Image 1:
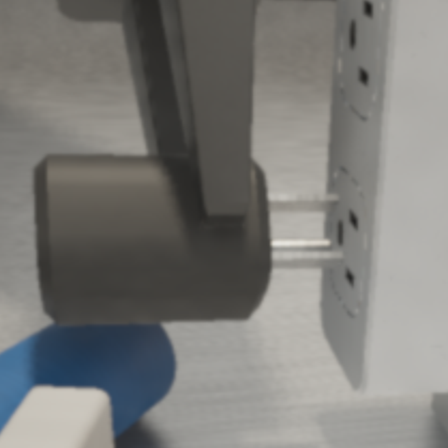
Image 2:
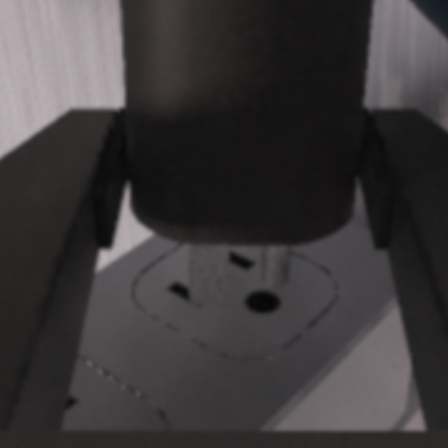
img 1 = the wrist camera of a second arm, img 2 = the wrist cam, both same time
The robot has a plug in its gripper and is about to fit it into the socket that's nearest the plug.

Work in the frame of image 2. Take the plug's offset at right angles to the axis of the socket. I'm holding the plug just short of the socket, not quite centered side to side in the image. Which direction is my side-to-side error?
Rightward.
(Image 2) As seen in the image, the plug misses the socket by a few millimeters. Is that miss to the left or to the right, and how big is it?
To the right, 1 mm
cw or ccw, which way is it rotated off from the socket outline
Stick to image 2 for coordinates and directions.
ccw
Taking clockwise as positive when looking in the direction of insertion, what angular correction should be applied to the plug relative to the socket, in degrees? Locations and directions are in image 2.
39°
